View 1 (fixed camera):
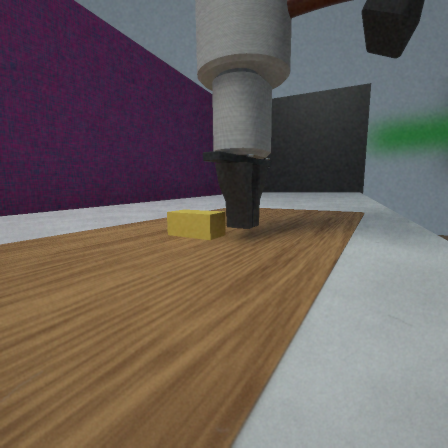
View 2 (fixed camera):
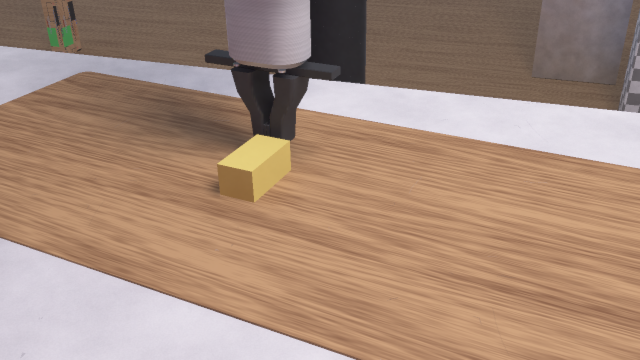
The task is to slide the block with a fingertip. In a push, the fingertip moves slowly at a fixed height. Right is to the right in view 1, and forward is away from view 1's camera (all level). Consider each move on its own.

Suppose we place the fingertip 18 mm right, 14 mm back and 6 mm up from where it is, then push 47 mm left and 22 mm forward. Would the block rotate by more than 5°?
No.

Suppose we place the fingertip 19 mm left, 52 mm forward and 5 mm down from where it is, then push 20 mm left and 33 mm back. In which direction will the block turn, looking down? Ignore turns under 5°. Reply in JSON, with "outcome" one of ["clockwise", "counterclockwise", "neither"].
{"outcome": "neither"}

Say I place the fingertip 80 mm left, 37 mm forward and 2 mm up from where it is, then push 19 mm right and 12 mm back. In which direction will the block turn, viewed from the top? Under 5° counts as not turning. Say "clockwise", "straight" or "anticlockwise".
straight

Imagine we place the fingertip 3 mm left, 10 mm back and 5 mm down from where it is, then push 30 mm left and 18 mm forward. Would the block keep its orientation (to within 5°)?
Yes

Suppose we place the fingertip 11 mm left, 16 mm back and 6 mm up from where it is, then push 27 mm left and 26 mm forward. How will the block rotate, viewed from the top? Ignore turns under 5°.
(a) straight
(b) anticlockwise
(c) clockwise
a

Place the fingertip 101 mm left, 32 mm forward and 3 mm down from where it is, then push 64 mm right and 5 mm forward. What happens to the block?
It slides, and turns clockwise by about 30° (seen from above).

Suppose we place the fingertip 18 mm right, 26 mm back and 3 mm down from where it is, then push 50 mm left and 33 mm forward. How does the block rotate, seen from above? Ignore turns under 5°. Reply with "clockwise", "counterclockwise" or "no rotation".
no rotation

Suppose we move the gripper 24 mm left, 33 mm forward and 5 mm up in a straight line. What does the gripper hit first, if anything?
The block

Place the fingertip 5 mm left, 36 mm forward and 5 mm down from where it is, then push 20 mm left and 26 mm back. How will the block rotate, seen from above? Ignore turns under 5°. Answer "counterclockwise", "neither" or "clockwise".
clockwise

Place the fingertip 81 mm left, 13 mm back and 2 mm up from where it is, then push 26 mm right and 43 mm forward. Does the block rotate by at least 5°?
Yes
